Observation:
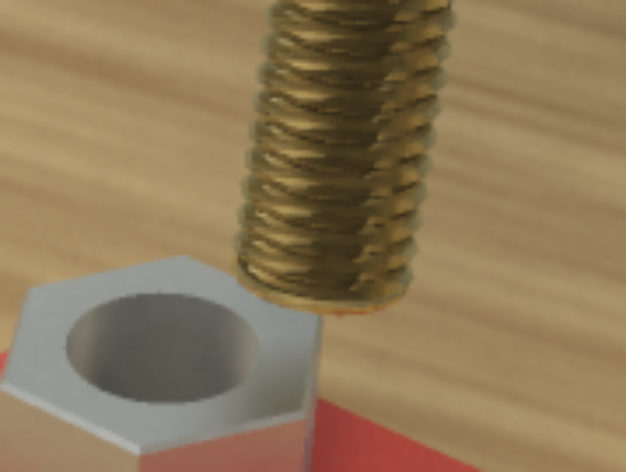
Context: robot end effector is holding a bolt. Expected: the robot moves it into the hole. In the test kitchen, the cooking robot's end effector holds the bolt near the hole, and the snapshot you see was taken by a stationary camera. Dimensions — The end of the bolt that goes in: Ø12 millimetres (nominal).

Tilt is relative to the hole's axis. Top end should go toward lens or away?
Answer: toward
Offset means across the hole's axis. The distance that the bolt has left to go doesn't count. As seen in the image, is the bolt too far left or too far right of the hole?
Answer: Too far right
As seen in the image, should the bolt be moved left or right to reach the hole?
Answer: Left
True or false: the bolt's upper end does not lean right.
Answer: false
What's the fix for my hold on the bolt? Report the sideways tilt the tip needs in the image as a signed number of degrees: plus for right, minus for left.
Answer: 3.5°
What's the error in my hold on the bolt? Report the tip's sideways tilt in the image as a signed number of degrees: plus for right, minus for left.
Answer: -3.5°
